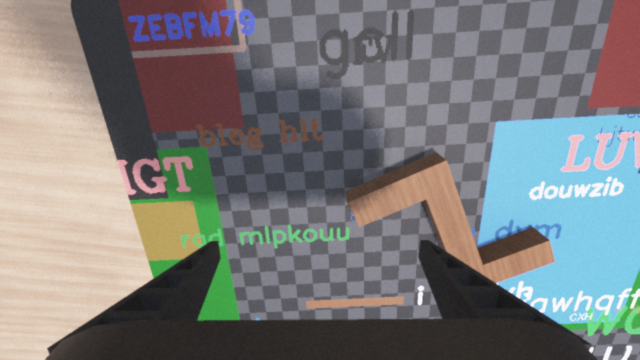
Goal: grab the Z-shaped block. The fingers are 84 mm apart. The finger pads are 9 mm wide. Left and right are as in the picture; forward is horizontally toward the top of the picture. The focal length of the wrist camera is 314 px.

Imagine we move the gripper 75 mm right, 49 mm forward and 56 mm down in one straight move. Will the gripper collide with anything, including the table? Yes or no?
No

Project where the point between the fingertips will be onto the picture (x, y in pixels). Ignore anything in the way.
(459, 110)

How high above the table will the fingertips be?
14 mm
